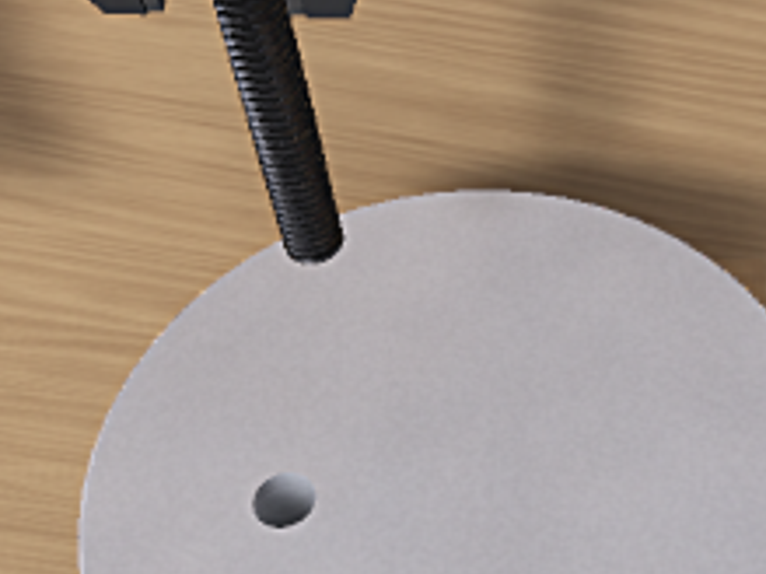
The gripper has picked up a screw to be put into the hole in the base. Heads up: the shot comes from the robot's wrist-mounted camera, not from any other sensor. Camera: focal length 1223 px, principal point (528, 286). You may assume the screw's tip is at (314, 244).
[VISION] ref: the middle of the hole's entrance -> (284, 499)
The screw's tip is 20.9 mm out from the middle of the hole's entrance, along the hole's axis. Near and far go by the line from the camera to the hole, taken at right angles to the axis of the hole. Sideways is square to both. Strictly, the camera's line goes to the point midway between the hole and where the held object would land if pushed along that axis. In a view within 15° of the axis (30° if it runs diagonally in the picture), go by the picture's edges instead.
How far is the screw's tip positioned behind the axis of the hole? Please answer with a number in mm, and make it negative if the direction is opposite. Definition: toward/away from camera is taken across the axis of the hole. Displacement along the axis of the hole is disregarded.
13
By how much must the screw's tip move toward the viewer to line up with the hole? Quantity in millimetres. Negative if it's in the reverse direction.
13
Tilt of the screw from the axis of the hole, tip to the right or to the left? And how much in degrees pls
0 deg
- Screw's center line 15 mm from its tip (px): (284, 129)
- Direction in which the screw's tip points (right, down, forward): [0.05, 0.65, 0.76]
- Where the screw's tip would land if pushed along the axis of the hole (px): (349, 371)
